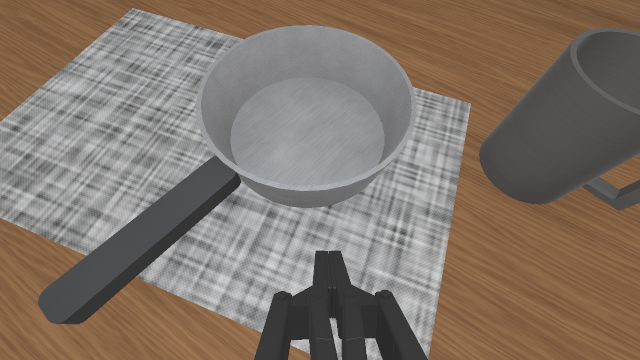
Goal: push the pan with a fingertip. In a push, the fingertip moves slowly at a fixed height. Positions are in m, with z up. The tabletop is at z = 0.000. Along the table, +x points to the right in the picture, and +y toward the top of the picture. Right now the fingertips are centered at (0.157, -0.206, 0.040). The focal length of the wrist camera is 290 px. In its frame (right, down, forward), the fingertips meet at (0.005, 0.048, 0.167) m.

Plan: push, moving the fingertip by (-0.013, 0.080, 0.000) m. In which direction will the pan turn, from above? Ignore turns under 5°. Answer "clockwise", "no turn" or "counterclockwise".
no turn

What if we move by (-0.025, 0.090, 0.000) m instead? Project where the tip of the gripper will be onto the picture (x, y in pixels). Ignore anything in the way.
(291, 136)

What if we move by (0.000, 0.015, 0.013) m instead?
(328, 231)

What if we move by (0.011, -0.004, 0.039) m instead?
(356, 255)
